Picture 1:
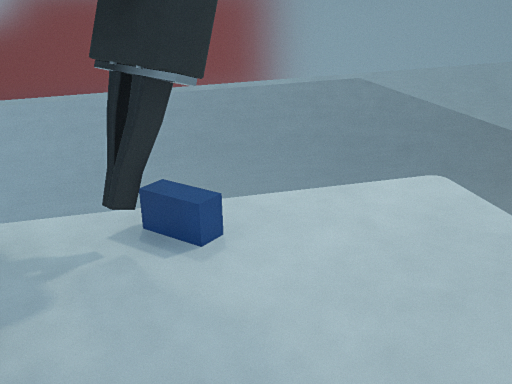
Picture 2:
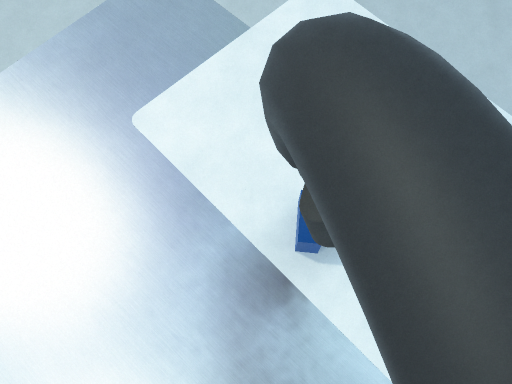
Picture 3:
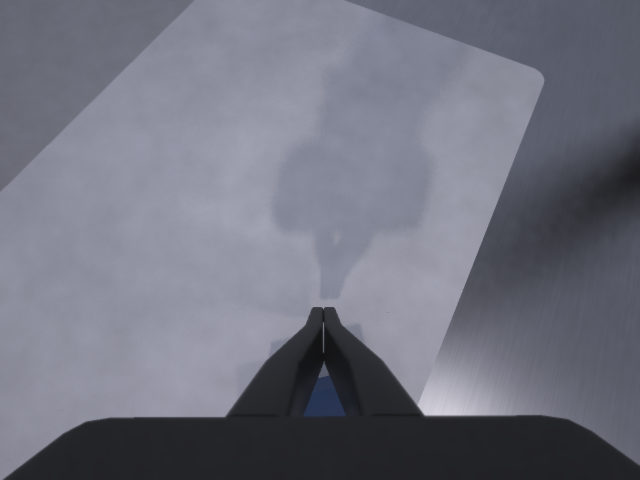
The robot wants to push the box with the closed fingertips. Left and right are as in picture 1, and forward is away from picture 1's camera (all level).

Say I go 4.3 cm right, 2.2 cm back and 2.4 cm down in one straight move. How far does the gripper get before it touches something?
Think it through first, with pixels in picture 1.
Path of the gripper's tip: (118, 207) to (175, 249)
Height above the table: 3.3 cm to 0.9 cm
Nothing is in the way.
Answer: All the way
